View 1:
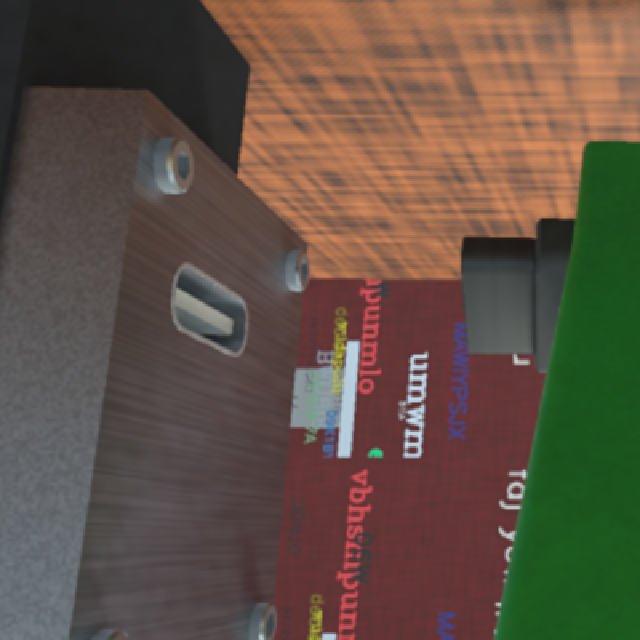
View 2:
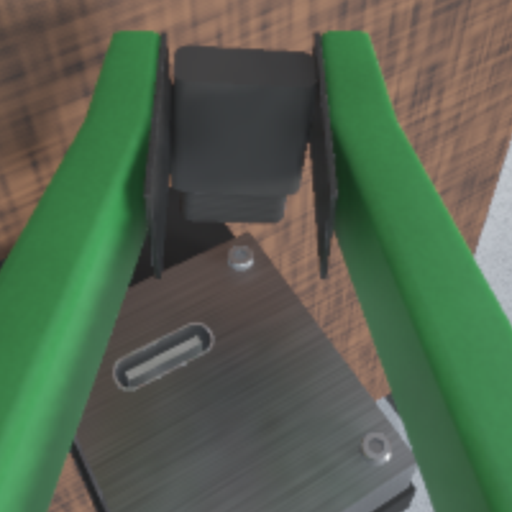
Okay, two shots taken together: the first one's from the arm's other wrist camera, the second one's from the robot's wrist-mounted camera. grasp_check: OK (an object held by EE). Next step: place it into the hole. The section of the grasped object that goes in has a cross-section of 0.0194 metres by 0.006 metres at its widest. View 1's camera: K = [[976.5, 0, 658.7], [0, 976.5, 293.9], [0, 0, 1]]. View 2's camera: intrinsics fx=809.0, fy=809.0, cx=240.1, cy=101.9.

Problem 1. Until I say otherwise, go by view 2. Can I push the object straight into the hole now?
Not yet. Swing the object's rear end 3.1° left and 2.8° to the near side, pivoting on its tip. Turn it 30.7° counterclockwise, as seen from its rear end. Shift the object 14 mm left and 15 mm to the near side. Then push it straight in.

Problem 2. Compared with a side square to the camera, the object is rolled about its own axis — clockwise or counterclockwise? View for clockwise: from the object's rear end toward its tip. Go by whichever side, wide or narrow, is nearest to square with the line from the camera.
Counterclockwise
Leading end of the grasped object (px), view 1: x=465, y=297
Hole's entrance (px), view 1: x=213, y=312
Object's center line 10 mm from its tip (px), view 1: x=541, y=297
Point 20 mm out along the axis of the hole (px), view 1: x=393, y=315
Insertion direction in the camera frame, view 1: [-1.00, -0.01, -0.04]
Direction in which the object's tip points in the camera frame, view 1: [-0.99, -0.01, -0.11]
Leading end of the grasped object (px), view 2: x=231, y=211
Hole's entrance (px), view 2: x=163, y=355
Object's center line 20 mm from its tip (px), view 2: x=239, y=132
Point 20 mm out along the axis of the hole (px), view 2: x=158, y=298
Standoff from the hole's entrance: 25 mm
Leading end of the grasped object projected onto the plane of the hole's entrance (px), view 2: x=230, y=286
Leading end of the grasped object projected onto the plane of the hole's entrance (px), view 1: x=276, y=294
